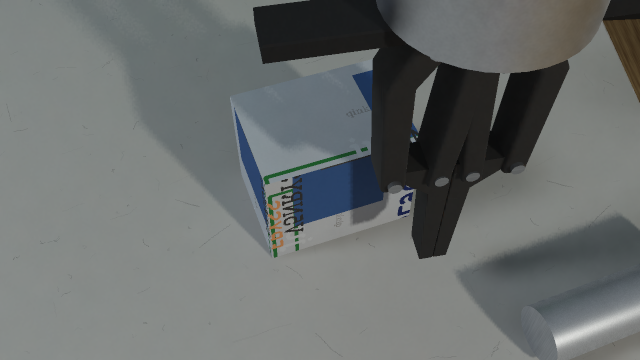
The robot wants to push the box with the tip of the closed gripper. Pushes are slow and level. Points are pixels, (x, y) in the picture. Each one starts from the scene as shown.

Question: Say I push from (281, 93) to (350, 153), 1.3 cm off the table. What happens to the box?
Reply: It slides, and turns clockwise by about 25° (seen from above).

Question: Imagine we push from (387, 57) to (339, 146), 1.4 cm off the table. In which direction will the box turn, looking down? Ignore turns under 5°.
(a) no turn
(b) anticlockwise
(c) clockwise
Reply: c

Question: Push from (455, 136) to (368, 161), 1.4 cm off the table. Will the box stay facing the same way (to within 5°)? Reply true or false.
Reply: true

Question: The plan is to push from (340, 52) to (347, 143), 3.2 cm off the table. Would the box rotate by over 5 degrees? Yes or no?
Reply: Yes

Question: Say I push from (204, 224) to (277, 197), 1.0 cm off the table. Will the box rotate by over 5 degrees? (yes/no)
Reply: no

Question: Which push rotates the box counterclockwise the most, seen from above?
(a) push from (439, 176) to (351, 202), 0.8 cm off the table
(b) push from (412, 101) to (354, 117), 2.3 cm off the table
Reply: (b)

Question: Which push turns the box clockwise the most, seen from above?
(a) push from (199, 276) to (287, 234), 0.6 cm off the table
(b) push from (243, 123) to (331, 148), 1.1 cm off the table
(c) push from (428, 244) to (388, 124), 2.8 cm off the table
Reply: (b)
